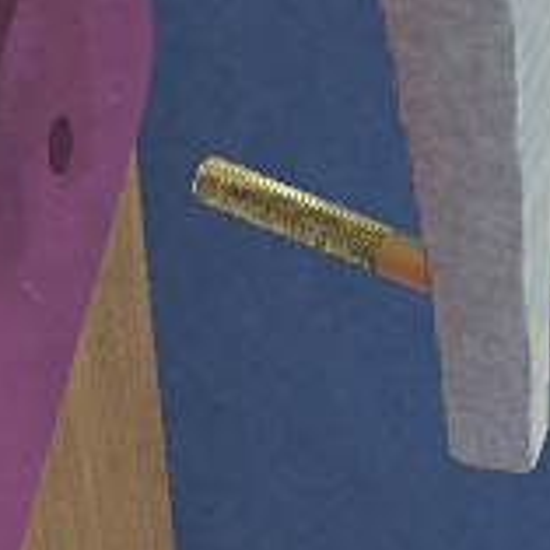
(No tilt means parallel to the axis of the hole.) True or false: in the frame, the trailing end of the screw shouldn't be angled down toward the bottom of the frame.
True
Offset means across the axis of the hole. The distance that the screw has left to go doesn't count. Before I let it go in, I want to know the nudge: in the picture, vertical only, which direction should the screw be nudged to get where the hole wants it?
Up
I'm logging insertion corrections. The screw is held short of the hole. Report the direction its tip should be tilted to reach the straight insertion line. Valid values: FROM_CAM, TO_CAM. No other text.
TO_CAM
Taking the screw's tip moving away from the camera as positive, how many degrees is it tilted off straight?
12°
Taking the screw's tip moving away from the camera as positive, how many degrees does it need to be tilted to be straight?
-12°
